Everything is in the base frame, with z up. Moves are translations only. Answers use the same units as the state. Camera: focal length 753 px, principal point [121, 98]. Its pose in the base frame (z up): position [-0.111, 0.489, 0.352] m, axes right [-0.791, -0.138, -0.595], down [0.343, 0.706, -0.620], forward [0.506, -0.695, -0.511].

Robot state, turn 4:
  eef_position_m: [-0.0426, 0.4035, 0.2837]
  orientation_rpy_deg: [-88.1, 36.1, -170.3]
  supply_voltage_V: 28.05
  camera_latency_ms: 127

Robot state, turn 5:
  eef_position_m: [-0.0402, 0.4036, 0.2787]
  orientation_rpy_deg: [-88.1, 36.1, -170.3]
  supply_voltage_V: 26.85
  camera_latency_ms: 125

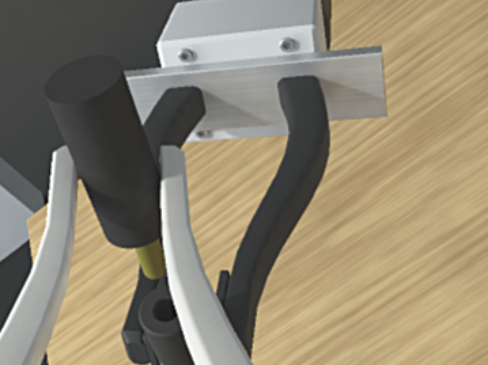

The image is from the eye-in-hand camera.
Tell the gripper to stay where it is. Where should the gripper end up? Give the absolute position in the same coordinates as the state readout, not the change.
[-0.0402, 0.4036, 0.2787]
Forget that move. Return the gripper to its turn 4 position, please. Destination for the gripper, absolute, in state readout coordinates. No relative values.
[-0.0426, 0.4035, 0.2837]
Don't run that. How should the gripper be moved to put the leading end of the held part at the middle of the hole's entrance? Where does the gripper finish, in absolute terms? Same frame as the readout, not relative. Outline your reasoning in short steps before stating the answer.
Now at [-0.0402, 0.4036, 0.2787]
Move by [0.0054, 0.0011, -0.0114]
x: -0.0402 + 0.0054 = -0.0348
y: 0.4036 + 0.0011 = 0.4047
z: 0.2787 - 0.0114 = 0.2673
Answer: [-0.0348, 0.4047, 0.2673]
